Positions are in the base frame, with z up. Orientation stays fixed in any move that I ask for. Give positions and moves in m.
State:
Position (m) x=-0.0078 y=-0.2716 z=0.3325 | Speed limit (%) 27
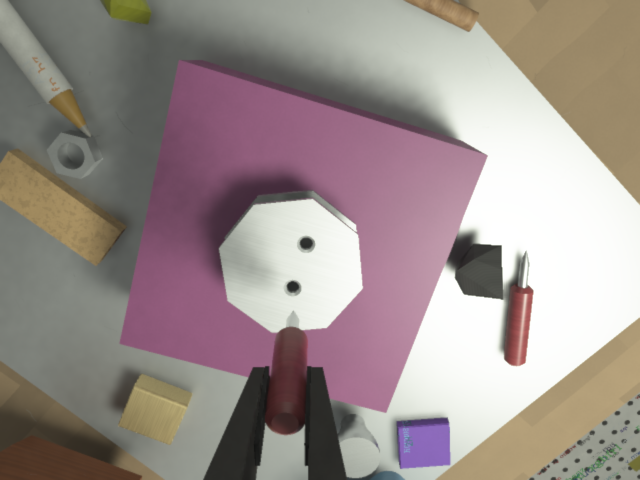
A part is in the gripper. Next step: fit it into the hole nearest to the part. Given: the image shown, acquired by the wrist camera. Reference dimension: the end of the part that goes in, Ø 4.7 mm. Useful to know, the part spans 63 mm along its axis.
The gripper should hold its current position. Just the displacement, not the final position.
x=0.0000 y=0.0000 z=0.0000
